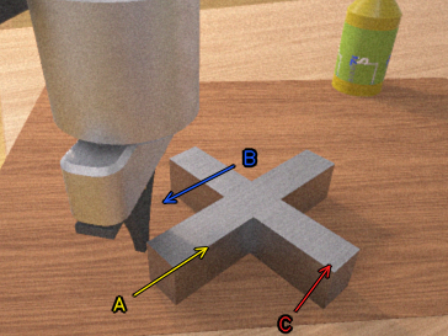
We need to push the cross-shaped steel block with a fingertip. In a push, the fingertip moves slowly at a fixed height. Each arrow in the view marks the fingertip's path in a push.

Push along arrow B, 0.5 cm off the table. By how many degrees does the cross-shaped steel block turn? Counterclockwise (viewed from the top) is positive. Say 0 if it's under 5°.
30
